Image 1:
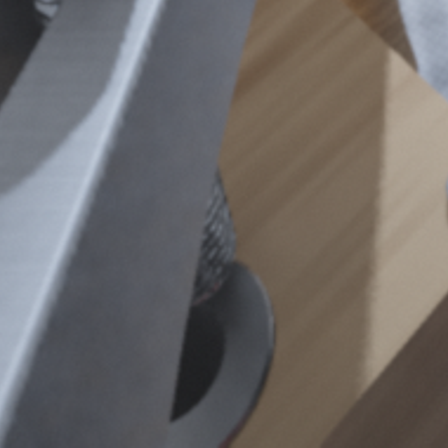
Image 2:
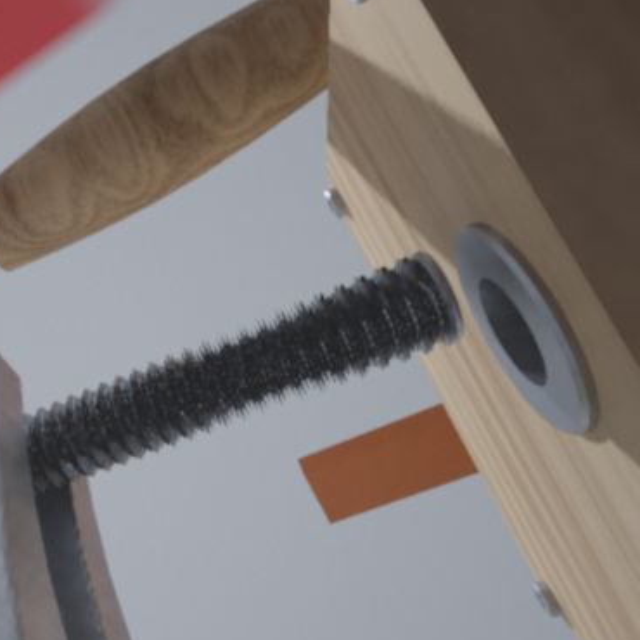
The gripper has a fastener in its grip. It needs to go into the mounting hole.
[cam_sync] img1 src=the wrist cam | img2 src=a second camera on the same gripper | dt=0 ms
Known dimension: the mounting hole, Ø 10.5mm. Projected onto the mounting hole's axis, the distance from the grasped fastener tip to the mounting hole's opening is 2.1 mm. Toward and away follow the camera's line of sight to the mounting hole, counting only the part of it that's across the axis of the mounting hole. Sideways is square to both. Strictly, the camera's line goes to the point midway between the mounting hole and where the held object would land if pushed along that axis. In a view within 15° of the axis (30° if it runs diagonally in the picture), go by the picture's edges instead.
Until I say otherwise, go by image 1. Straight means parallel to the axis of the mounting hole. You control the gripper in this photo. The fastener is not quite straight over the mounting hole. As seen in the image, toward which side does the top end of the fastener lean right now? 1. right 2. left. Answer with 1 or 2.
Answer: 1
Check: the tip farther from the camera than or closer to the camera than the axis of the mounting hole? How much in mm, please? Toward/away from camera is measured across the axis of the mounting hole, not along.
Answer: Farther, 6 mm
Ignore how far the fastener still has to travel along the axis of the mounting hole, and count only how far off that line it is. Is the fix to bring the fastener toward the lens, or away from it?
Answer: Toward the lens, 6 mm.
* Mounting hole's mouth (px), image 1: (171, 360)
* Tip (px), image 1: (189, 259)
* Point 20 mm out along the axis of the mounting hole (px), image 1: (119, 270)
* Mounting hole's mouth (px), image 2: (511, 332)
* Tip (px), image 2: (441, 295)
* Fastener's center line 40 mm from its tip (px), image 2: (69, 440)
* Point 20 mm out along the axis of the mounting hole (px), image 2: (282, 426)
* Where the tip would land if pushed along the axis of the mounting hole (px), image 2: (465, 284)
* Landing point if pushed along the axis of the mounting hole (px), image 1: (194, 268)
